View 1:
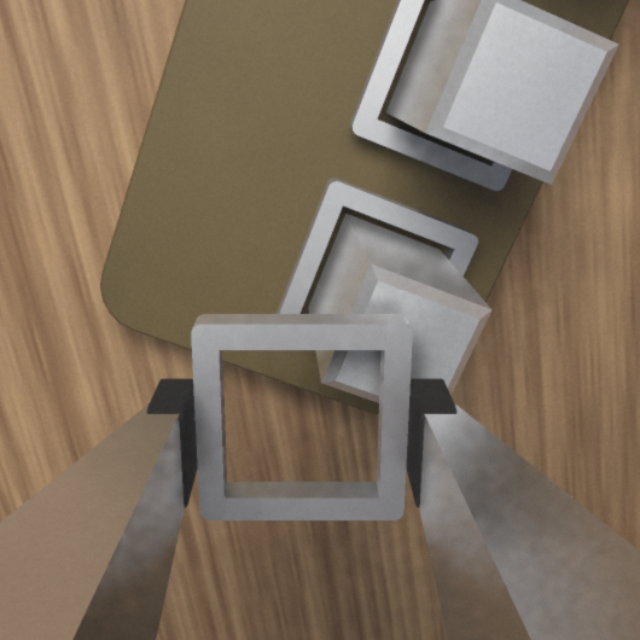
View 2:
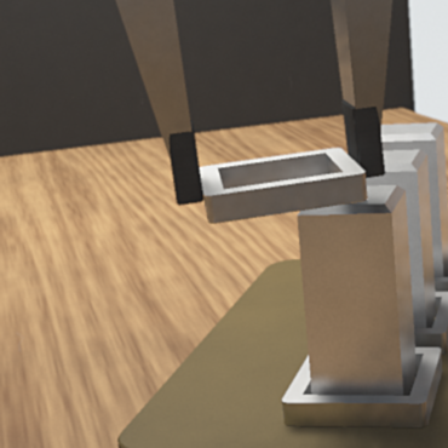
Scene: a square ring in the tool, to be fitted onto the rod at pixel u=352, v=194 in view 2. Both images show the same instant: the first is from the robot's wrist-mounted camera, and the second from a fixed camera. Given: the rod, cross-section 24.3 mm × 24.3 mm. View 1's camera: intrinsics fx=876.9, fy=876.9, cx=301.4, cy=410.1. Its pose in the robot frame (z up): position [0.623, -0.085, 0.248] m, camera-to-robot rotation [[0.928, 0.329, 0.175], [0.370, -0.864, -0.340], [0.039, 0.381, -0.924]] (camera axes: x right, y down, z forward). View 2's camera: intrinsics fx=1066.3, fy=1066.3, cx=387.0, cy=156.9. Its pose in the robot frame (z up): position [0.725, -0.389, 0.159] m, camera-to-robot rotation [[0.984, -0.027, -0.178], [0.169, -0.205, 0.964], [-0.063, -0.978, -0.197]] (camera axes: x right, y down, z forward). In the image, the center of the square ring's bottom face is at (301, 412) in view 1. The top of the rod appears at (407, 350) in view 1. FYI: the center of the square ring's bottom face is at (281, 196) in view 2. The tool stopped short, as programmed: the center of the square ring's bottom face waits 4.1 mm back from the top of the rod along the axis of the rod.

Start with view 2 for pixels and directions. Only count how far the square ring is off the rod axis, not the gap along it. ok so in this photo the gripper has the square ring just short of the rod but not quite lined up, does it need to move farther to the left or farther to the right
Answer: farther to the right

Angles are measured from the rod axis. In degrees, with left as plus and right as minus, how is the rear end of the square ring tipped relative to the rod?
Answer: +2°
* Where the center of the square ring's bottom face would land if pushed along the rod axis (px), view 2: (282, 212)
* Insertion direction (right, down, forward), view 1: [-0.04, -0.38, 0.92]
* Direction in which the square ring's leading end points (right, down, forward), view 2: [0.10, 0.98, 0.19]

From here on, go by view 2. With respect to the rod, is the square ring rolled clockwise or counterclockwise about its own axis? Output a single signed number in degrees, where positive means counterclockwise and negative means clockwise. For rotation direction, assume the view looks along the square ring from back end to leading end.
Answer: 21
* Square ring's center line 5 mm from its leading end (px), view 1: (301, 422)
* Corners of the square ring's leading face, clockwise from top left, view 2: (202, 192), (342, 172), (369, 200), (208, 225)

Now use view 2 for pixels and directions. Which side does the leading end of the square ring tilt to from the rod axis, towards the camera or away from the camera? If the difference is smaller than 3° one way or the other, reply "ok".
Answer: ok
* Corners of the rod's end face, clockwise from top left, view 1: (378, 280), (480, 319), (434, 415), (335, 380)
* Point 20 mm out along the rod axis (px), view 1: (425, 389)

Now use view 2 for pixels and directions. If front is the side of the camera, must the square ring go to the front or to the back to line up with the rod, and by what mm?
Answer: To the back, 12.8 mm.

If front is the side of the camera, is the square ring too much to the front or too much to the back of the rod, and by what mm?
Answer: Too much to the front, 12.8 mm.
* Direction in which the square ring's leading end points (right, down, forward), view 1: [0.00, -0.37, 0.93]
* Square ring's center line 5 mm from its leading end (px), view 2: (278, 176)
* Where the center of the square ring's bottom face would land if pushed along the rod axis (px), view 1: (301, 404)

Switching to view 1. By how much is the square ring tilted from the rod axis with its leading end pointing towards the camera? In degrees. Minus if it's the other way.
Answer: -1
